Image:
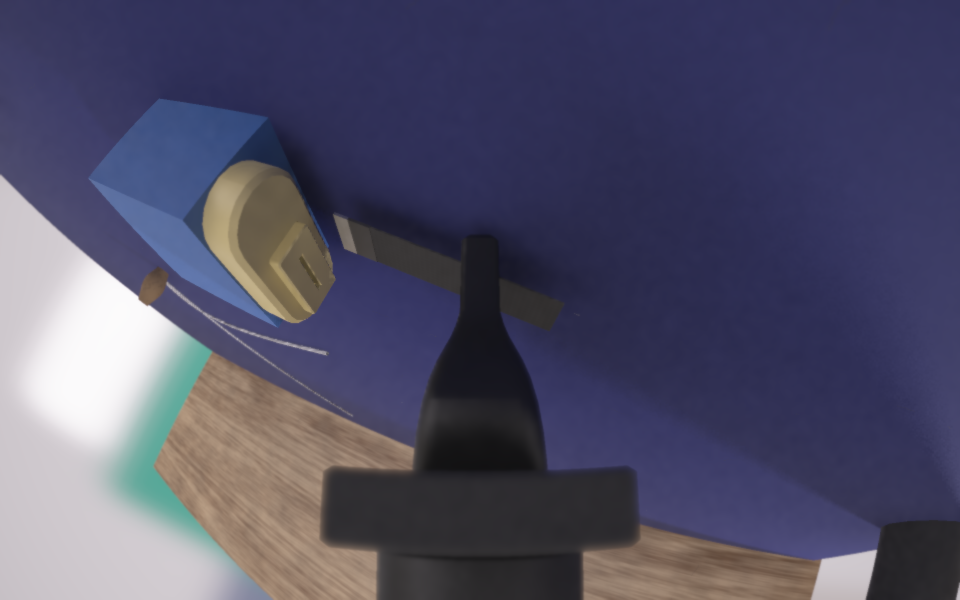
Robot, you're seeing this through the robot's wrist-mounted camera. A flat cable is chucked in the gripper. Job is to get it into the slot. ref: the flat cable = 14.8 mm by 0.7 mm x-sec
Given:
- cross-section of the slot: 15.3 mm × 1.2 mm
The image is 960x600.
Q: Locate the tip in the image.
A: (339, 231)
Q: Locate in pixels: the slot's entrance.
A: (310, 272)
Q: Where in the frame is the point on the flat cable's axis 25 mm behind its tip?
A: (429, 267)
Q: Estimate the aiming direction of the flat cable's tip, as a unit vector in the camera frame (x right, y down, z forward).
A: [-0.92, -0.37, 0.11]
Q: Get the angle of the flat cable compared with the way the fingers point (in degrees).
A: 67
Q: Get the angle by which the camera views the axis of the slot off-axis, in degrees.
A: 59
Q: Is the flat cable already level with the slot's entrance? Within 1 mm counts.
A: No
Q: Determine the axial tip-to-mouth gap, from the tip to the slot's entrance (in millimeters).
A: 4.7
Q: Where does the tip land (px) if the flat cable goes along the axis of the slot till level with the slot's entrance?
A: (324, 226)
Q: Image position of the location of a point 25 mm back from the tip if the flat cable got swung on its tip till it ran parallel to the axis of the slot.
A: (429, 263)
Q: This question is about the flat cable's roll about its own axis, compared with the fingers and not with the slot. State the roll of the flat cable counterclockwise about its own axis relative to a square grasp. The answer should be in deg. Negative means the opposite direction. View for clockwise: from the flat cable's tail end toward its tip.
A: -1
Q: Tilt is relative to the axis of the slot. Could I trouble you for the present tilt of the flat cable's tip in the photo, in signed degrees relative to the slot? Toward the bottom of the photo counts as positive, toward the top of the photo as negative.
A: -2°
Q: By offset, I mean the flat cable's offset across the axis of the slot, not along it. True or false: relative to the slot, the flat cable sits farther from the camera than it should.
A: False
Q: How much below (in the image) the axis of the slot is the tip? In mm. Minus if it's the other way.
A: -12.3
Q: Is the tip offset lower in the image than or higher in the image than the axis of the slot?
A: Higher
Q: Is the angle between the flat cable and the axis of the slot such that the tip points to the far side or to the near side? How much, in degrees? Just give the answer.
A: 4° to the near side
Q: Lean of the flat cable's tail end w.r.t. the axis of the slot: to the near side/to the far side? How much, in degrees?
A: 4° to the far side
